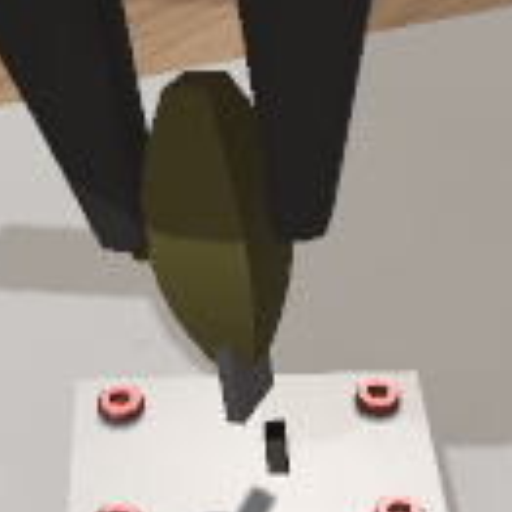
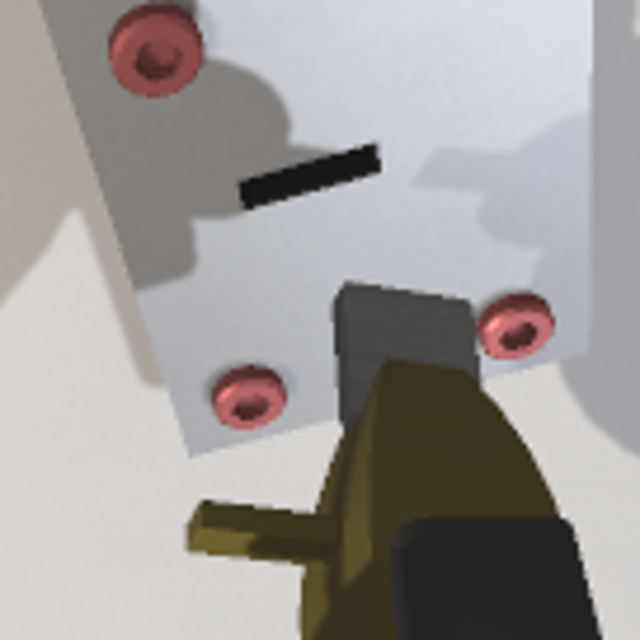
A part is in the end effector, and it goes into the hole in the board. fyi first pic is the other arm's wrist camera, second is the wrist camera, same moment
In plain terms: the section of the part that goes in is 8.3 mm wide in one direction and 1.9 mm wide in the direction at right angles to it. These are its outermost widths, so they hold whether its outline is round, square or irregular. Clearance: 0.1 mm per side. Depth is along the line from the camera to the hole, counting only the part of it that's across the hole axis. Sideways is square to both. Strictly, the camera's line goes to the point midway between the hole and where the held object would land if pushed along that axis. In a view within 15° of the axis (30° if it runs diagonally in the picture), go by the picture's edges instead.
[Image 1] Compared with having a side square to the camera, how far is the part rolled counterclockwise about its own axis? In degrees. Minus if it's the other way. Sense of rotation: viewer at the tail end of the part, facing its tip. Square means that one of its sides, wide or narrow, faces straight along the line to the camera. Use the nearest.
-29

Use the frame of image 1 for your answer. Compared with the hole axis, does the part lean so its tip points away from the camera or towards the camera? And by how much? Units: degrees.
9 degrees towards

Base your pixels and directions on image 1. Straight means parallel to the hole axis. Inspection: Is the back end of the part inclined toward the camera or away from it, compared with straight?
The back end is inclined 9° away from the camera.

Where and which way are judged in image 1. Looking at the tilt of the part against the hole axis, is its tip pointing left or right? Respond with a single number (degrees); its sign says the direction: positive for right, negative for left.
9

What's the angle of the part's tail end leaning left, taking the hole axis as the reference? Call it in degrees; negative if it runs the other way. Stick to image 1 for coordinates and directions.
9

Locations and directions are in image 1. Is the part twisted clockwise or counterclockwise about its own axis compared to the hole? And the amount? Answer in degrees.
27 degrees clockwise

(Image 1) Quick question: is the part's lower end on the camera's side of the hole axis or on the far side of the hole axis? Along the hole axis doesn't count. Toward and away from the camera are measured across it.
camera's side

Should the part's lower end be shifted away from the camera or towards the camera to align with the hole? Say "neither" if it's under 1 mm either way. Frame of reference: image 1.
away

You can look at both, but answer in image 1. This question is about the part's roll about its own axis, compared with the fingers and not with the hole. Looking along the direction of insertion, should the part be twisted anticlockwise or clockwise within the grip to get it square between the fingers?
anticlockwise

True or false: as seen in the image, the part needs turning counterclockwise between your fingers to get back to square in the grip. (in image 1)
True
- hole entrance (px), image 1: (276, 446)
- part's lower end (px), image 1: (251, 403)
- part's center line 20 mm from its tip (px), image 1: (221, 234)
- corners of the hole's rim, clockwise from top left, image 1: (265, 421), (282, 421), (288, 472), (269, 473)
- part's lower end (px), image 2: (401, 299)
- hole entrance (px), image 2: (309, 177)
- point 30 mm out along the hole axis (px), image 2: (429, 545)
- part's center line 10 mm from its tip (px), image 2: (415, 439)
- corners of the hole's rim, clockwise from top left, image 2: (240, 183), (374, 145), (378, 171), (246, 208)
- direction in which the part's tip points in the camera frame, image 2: [0.00, -0.90, 0.44]
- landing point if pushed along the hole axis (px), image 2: (366, 200)
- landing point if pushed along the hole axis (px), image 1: (250, 467)

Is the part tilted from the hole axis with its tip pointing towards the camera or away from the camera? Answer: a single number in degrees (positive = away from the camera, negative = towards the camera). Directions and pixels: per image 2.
-8

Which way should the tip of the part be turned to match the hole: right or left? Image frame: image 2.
Left

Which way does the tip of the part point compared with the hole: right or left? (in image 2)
Right

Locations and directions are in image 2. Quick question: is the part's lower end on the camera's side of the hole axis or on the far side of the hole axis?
far side

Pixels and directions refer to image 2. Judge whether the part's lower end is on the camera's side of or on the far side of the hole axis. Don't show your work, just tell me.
far side
